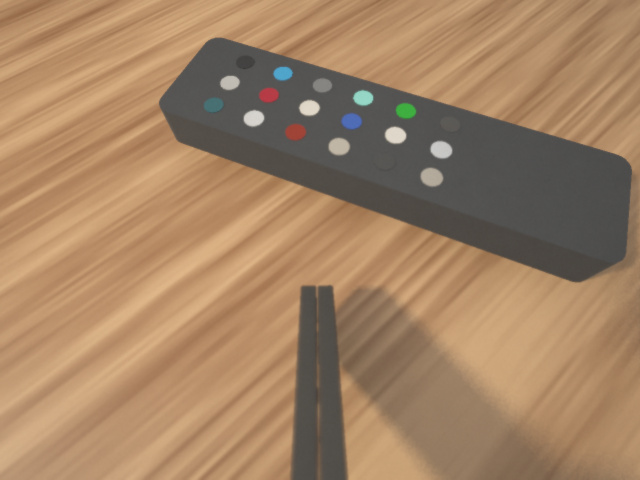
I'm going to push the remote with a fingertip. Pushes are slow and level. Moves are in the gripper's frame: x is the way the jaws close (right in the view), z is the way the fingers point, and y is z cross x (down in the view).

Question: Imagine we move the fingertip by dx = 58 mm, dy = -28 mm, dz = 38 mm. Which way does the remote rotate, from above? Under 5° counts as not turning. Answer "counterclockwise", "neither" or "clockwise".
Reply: counterclockwise

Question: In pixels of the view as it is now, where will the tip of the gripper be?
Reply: (483, 173)

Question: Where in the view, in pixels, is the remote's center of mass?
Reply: (380, 148)
